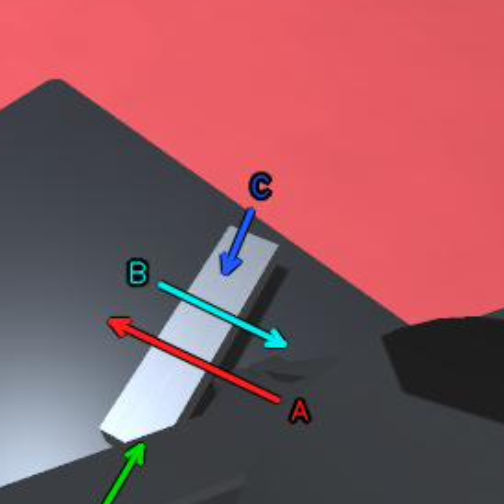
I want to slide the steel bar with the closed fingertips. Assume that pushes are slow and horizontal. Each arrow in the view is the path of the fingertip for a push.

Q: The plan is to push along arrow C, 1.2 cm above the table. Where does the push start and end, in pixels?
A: From [251, 210] to [225, 271]

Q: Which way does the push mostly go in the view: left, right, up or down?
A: down

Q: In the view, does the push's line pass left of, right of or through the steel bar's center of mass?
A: Through it

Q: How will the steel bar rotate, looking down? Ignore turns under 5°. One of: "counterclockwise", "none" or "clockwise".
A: none
